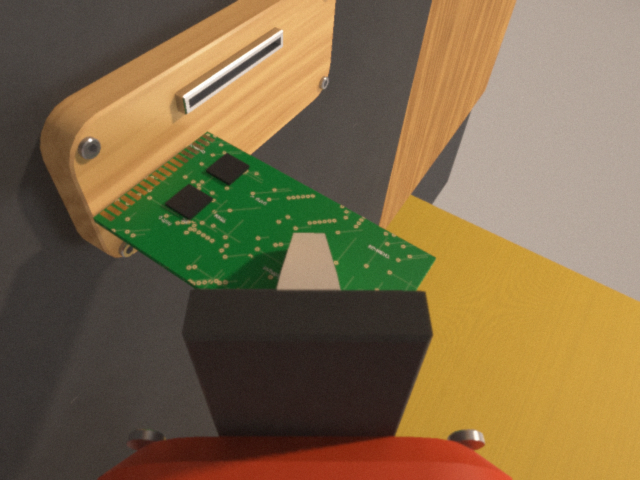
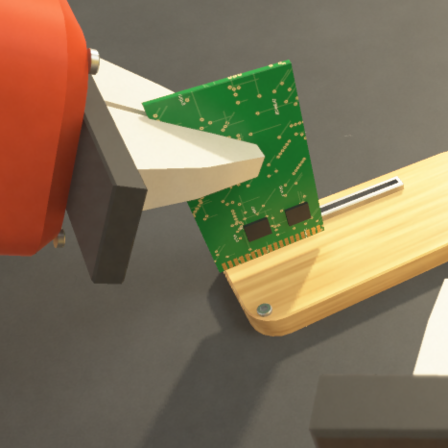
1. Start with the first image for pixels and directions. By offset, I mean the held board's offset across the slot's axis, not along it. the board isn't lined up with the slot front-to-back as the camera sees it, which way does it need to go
back, away from the camera
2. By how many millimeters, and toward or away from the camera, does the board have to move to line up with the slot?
16.4 mm away from the camera.
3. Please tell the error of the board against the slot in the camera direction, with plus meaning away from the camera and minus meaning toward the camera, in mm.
-16.4 mm
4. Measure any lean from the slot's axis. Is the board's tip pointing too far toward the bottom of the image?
No
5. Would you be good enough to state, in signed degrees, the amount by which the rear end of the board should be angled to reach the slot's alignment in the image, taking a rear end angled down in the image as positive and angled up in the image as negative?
-2°
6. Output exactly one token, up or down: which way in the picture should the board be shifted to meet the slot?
up
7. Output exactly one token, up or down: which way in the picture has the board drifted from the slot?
down
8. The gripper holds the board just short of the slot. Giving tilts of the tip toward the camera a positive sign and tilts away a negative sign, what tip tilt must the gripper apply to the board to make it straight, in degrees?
-2°
